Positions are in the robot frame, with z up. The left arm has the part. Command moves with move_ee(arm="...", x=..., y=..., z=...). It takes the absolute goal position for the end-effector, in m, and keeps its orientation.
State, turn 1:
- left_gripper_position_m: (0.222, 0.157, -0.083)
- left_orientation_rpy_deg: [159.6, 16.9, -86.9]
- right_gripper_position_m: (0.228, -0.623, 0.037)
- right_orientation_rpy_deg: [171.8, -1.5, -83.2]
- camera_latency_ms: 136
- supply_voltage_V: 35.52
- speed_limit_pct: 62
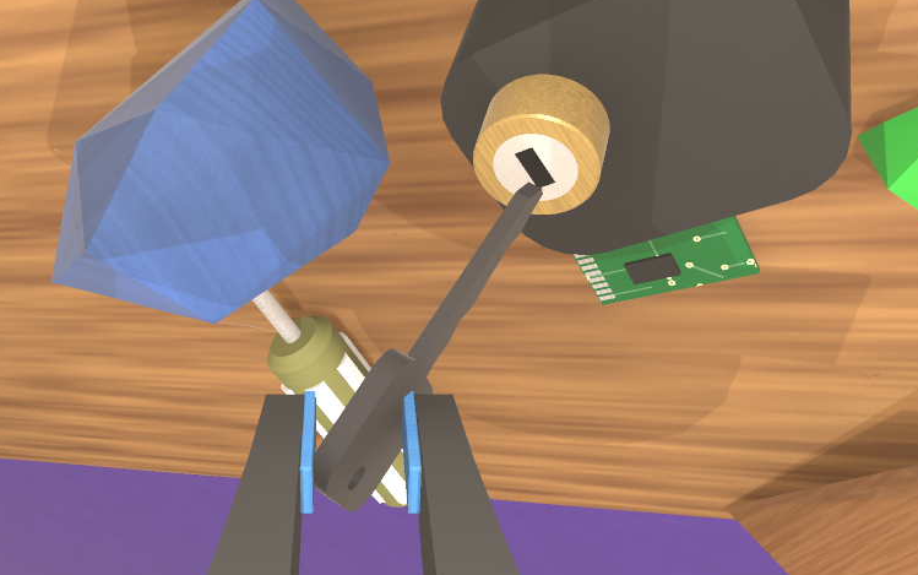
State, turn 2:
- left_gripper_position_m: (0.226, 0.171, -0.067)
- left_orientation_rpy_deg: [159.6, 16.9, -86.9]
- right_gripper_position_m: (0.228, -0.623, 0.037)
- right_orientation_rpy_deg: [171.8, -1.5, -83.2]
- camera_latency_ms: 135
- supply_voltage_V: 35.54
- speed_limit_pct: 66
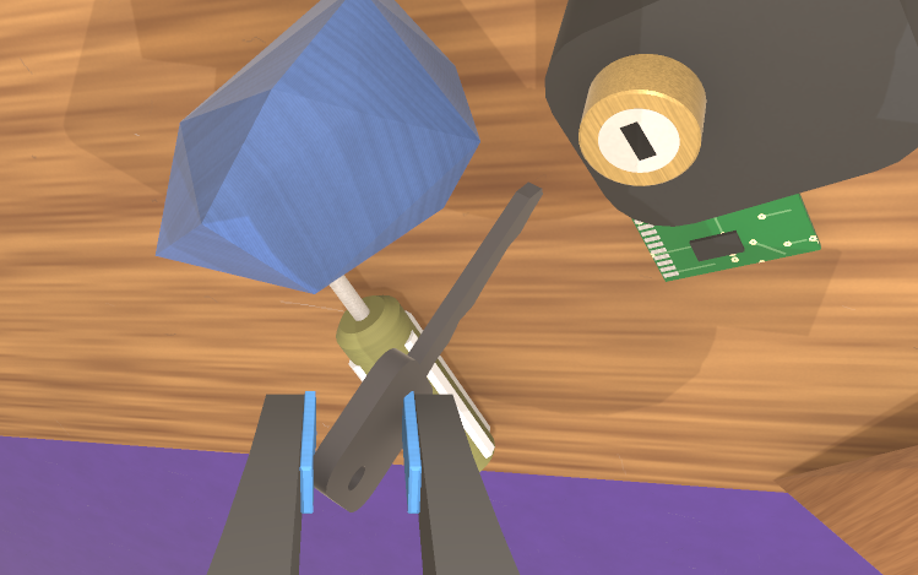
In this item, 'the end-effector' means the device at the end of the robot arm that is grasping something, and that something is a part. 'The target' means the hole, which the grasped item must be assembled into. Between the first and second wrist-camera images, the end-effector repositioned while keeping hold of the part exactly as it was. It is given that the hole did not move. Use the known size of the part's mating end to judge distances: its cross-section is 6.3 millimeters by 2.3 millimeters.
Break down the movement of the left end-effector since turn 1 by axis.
(0.004, 0.014, 0.016)
